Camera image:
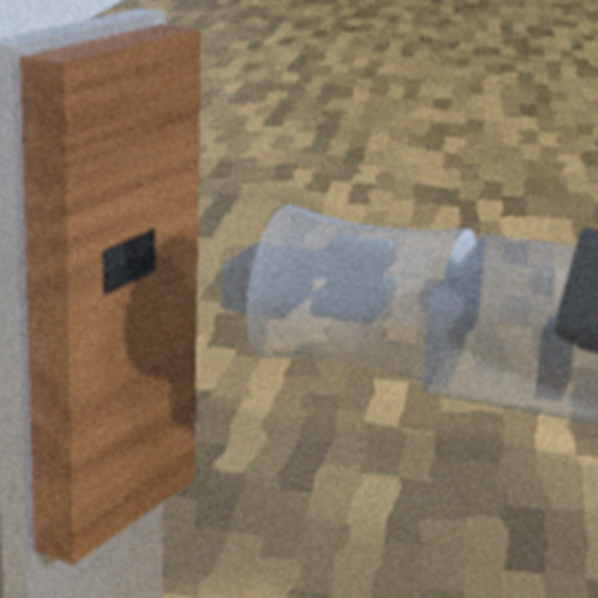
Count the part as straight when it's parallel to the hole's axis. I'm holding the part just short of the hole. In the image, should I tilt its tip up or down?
Up
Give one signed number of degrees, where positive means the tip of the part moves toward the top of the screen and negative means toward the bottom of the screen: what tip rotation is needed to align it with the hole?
4
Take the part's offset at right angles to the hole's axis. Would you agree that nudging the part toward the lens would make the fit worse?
Yes
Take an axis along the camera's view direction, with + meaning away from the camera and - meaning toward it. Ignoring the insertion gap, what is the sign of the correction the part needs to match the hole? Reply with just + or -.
+
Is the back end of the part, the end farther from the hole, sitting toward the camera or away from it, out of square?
Away from it
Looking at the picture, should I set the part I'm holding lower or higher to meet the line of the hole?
lower
